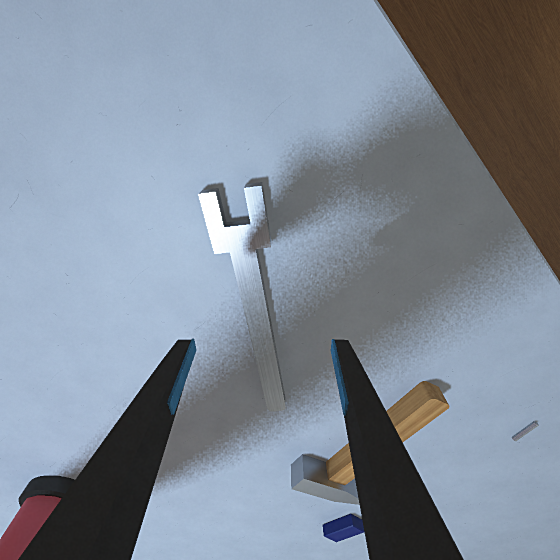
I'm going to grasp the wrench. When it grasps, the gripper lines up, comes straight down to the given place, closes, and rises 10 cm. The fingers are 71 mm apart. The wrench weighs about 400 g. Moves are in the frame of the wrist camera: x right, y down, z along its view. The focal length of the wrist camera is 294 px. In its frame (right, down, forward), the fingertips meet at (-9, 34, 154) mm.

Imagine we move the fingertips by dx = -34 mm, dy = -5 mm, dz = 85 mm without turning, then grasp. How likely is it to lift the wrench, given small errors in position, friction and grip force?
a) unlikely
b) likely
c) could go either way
c

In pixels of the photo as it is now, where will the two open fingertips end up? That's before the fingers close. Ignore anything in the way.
(183, 315) and (271, 316)
